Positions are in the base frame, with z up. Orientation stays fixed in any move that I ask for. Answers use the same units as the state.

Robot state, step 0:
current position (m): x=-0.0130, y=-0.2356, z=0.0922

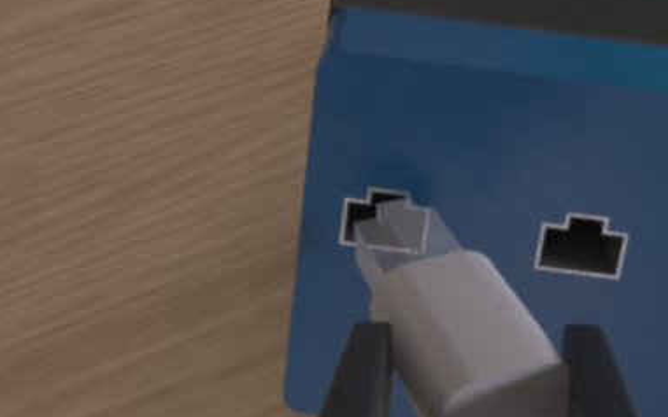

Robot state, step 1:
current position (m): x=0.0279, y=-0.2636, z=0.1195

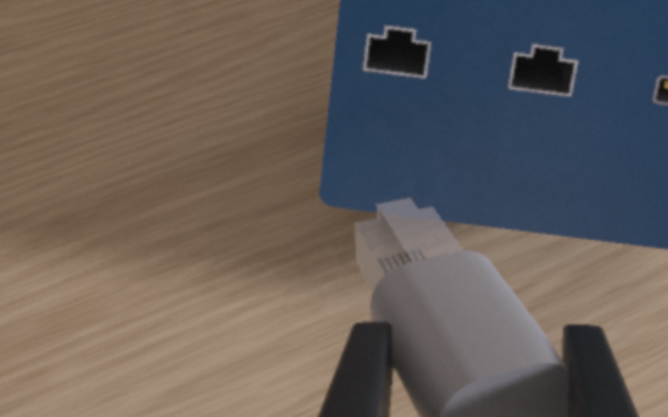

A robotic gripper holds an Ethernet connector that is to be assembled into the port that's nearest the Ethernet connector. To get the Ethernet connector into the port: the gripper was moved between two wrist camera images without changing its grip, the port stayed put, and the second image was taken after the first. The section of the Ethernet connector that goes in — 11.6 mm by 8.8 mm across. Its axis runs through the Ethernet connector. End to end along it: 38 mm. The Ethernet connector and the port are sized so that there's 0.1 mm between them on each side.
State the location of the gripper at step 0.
x=-0.0130, y=-0.2356, z=0.0922
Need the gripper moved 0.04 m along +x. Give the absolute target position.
x=0.0679, y=-0.2636, z=0.1195
